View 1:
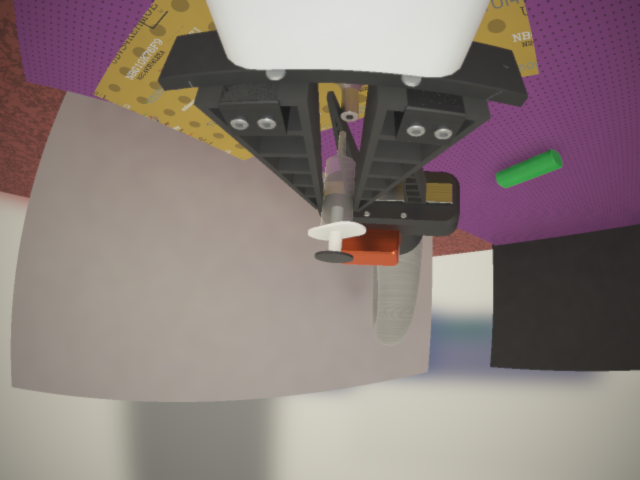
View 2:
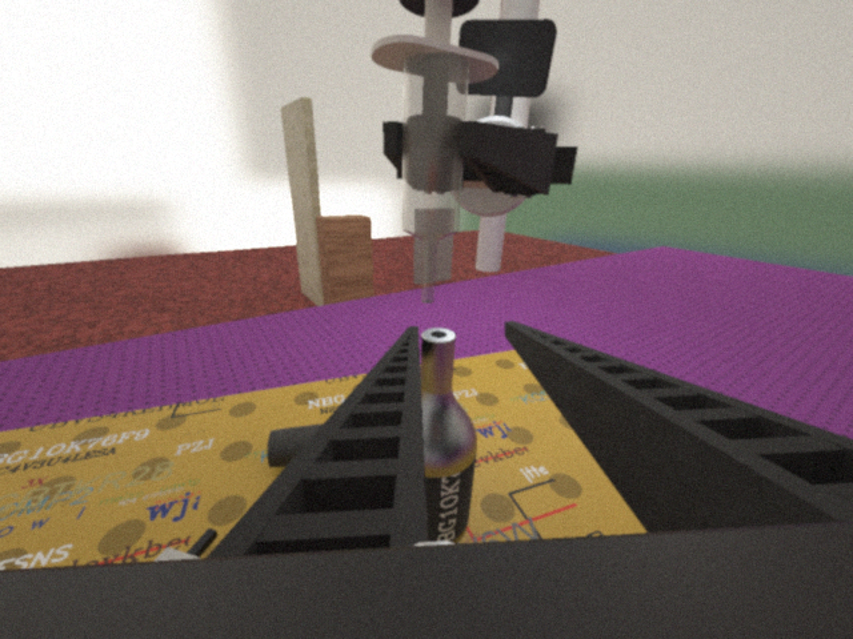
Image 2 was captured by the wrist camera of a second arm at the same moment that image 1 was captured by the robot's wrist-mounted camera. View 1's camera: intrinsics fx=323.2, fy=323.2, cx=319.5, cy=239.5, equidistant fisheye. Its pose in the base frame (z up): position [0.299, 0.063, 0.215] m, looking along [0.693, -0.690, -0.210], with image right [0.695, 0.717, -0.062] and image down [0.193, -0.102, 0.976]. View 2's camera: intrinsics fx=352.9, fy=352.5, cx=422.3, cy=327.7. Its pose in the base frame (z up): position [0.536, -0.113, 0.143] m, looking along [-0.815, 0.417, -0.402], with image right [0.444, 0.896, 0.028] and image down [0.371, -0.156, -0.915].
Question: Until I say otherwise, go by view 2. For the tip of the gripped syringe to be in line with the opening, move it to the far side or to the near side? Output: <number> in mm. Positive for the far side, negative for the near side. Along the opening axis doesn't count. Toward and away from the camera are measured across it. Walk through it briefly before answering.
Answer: View 2: tip at [427, 301], opening at [438, 334]
View 1: tip at [342, 132], opening at [349, 117]
Let g be the gap along the axis, d the offset away from view 2's camera, and s the offset to the right in view 2
s ≈ -4.4 mm
In view 2 it looks 10.8 mm out along the axis: 0.91 g + 0.42 d + 0.01 s = 10.8
In view 1 it looks 10.7 mm out along the axis: 0.83 g - 0.55 d - 0.11 s = 10.7
Solving: g = 12.1 mm, d = -0.3 mm
Answer: 0.3
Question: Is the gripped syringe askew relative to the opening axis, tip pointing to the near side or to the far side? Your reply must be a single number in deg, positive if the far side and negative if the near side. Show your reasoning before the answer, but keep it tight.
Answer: If it were straight, the gripped syringe would be seen about 71° from end-on
It's seen about 76° from end-on
Its rear end leans 76 - 71 = 5° to the far side, so its tip points to the near side
Answer: -5
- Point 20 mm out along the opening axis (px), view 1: [348, 142]
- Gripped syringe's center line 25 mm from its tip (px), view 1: [340, 165]
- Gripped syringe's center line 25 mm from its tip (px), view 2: [430, 225]
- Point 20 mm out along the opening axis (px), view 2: [441, 279]
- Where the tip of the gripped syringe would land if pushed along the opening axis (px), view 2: [426, 334]
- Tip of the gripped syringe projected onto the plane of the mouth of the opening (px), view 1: [343, 117]
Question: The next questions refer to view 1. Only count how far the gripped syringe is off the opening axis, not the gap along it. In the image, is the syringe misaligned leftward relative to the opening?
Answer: Yes
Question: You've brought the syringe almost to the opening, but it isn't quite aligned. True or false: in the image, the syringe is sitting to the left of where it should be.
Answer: True
